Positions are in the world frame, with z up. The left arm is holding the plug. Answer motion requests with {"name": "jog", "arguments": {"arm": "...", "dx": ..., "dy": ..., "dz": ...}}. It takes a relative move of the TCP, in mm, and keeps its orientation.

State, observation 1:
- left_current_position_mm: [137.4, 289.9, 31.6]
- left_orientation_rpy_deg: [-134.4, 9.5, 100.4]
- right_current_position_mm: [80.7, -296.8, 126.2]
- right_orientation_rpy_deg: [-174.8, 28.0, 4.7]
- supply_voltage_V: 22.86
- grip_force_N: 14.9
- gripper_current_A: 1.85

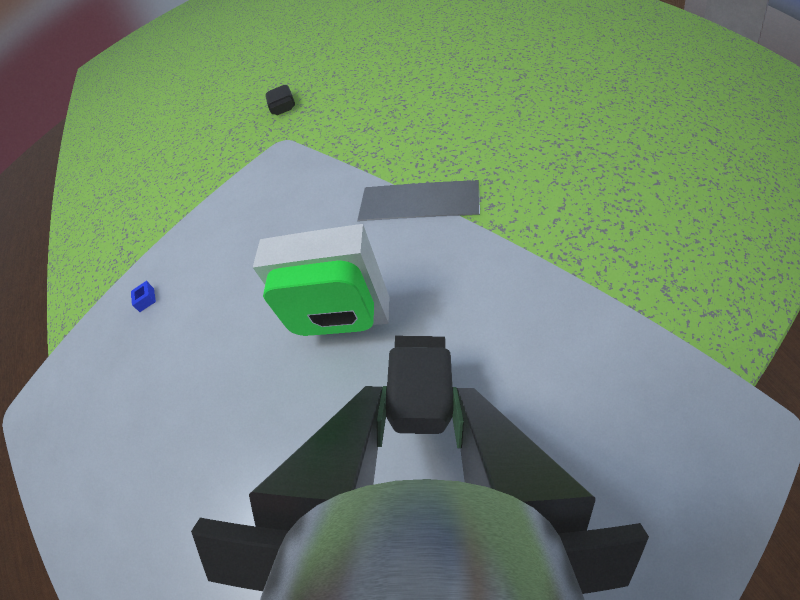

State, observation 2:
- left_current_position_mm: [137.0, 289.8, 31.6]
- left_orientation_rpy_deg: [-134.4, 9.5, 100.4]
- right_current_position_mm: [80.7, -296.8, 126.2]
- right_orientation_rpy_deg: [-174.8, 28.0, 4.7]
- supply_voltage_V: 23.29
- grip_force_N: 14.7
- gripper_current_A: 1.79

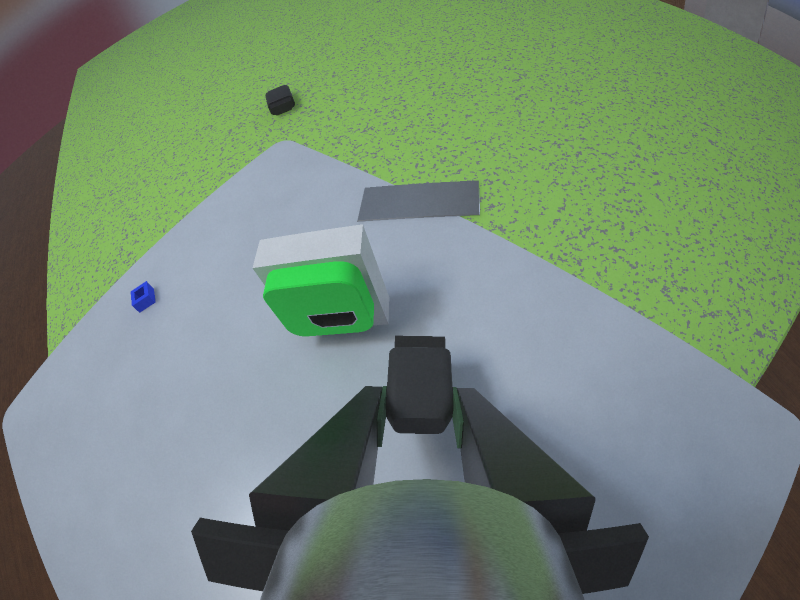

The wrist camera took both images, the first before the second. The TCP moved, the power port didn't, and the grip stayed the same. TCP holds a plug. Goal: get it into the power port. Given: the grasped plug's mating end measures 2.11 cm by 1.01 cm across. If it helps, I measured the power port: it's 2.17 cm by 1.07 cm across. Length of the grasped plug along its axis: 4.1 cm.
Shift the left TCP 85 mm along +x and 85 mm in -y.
{"name": "jog", "arguments": {"arm": "left", "dx": 85.0, "dy": -85.0, "dz": 0.0}}
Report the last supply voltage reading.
23.29 V
